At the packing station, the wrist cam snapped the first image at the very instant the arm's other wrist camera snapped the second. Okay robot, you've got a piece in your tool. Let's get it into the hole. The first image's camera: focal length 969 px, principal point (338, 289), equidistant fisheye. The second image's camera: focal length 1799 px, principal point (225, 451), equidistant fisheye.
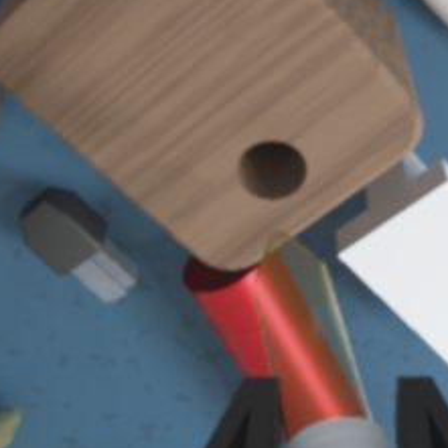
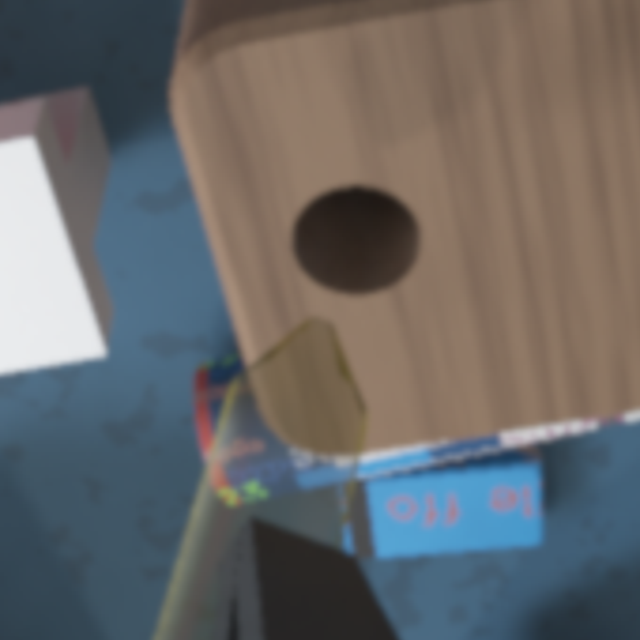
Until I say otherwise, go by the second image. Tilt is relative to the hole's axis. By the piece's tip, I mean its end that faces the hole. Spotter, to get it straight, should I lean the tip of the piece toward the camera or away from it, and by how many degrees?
Away from the camera, 6°

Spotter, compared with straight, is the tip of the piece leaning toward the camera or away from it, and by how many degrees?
Toward the camera, 6°

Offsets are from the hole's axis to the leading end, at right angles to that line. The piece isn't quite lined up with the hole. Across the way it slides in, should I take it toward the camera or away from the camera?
away

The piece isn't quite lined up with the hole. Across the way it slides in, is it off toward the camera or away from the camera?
toward

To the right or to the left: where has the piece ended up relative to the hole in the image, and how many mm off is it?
To the left, 4 mm

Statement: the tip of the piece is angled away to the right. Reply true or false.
true

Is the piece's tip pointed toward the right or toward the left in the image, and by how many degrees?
Toward the right, 9°

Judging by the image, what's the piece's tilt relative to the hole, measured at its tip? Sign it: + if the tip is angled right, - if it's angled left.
9°
